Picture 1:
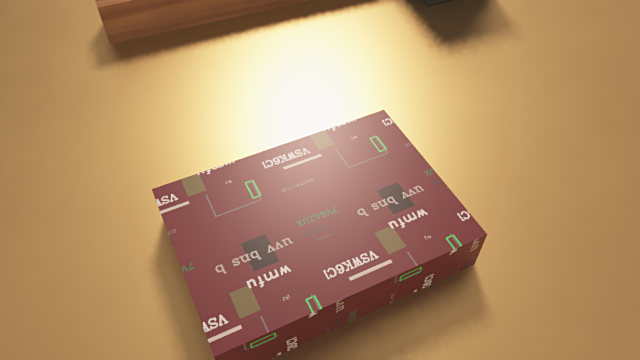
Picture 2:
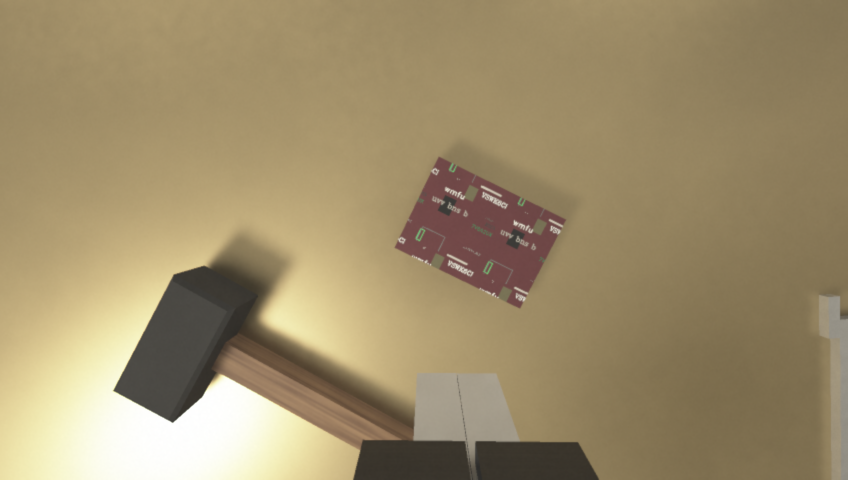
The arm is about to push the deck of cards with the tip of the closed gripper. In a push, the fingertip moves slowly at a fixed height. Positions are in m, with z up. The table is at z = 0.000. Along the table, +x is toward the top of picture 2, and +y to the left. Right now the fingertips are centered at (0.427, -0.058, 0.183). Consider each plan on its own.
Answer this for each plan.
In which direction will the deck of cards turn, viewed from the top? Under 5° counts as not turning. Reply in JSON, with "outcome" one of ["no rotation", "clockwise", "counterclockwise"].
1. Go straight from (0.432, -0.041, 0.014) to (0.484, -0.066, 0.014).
{"outcome": "clockwise"}
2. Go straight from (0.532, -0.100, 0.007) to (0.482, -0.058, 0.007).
{"outcome": "counterclockwise"}
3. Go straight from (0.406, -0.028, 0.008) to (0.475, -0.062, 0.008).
{"outcome": "clockwise"}
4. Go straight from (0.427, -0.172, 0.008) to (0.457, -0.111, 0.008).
{"outcome": "no rotation"}
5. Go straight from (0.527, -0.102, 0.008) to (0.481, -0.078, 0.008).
{"outcome": "counterclockwise"}
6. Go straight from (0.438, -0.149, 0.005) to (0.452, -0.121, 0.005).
{"outcome": "no rotation"}
